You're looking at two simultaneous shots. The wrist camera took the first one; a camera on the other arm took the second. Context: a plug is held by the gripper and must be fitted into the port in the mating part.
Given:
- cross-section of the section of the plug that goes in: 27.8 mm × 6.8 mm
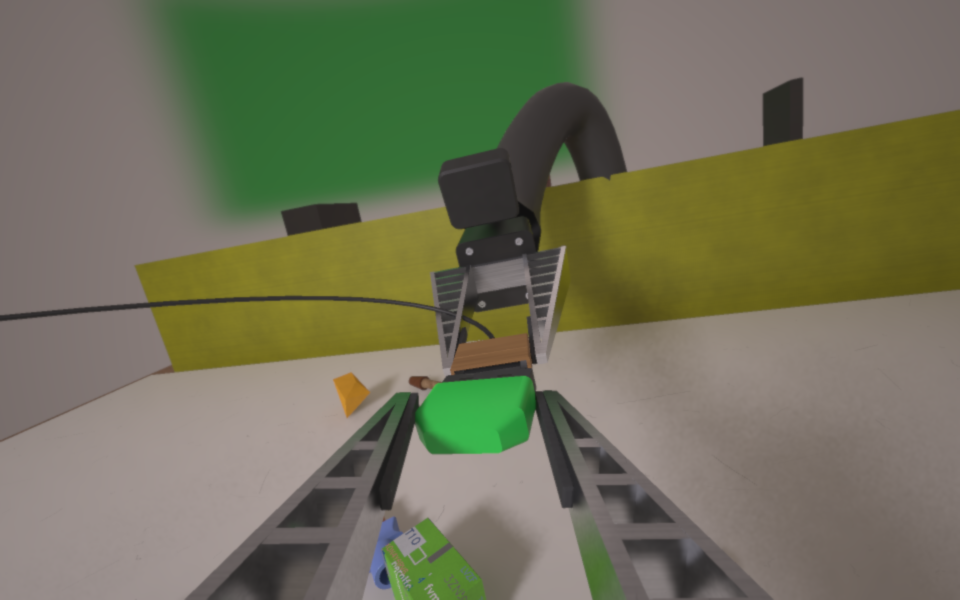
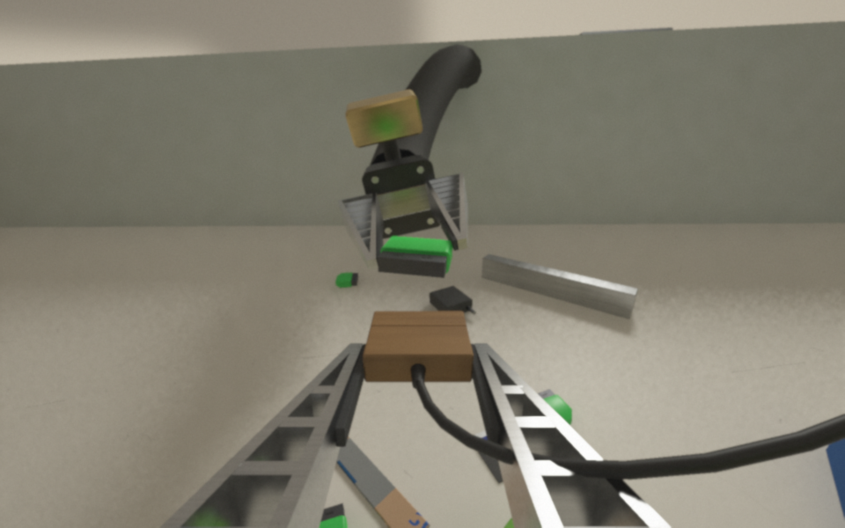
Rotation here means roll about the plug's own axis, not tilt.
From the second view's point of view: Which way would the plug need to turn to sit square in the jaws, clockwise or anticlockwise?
anticlockwise
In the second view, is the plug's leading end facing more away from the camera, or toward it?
toward
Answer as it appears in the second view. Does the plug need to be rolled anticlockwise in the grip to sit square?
yes
